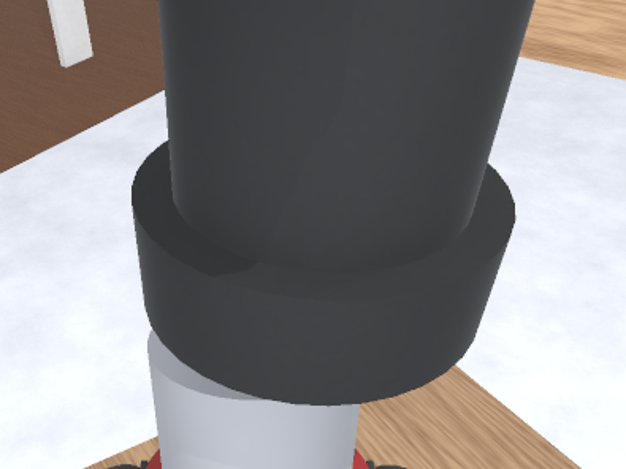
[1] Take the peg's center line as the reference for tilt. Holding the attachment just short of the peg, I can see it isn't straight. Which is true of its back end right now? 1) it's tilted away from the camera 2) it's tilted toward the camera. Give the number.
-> 2

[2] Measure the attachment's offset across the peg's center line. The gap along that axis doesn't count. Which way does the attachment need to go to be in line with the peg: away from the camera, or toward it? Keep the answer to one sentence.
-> It needs to go away from the camera.

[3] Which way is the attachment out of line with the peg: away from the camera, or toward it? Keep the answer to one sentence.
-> It is out of line toward the camera.

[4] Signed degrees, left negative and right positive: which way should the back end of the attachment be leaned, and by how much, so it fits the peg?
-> -2°

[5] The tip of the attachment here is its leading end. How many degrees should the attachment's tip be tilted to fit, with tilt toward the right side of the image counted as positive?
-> 2°

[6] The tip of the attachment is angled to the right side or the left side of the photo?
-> It is angled to the left side.

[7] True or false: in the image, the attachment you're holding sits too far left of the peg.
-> False
